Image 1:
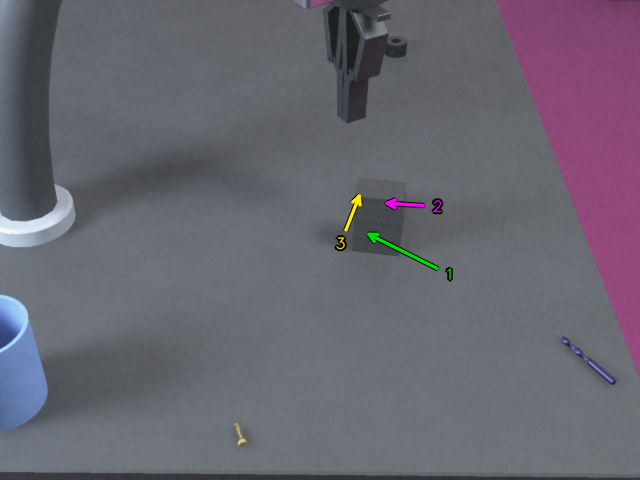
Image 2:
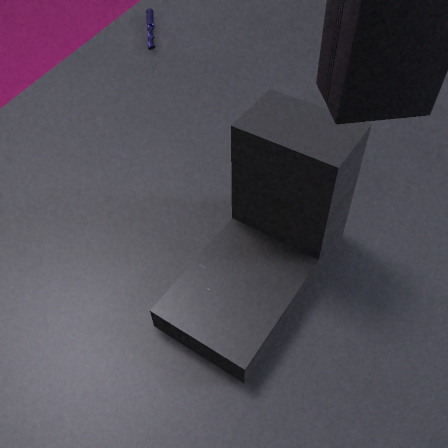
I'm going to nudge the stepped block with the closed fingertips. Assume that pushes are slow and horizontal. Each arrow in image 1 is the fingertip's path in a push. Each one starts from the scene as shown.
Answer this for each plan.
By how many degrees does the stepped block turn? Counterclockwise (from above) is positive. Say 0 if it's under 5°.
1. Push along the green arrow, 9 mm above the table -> -43
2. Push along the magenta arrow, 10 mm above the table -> 29
